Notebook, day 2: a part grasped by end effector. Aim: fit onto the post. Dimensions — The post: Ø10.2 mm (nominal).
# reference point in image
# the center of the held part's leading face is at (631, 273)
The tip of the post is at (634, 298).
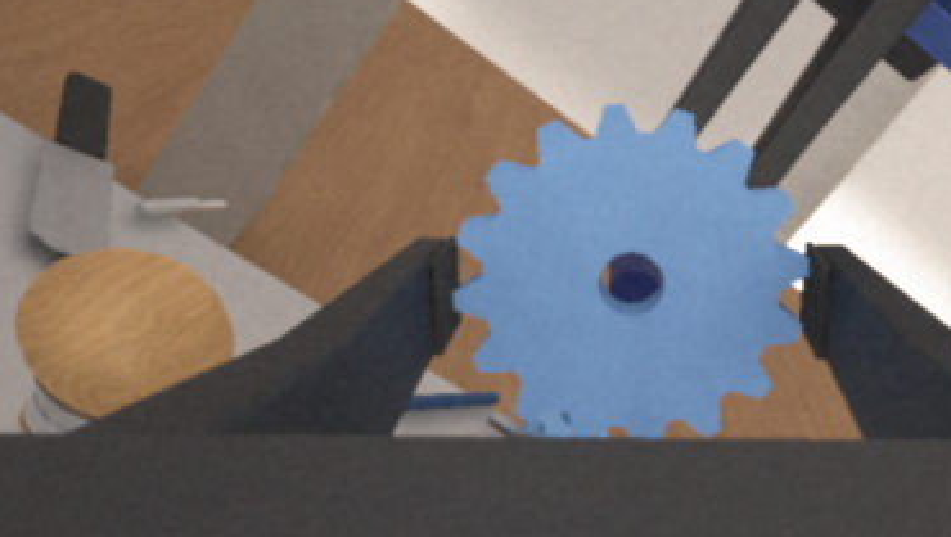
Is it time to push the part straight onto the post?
No. Shift the part 1 mm to the right and 6 mm toward the bottom of the picture. Then push it straight on.

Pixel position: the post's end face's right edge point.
(663, 298)

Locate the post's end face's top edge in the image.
(634, 270)

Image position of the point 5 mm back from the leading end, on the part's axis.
(631, 279)

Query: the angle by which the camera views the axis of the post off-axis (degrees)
13

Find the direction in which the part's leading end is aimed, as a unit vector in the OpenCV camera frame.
[-0.02, -0.17, 0.99]

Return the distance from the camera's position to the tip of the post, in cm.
16.1 cm

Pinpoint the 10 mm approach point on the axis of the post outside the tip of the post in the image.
(635, 311)

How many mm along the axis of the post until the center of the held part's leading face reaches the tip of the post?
Can't tell exactly when looking along the axis: about 0 to 17 mm. A look from the side would settle it.

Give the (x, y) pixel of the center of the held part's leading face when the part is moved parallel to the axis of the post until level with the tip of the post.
(631, 266)

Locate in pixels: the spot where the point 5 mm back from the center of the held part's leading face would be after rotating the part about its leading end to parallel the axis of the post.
(631, 279)
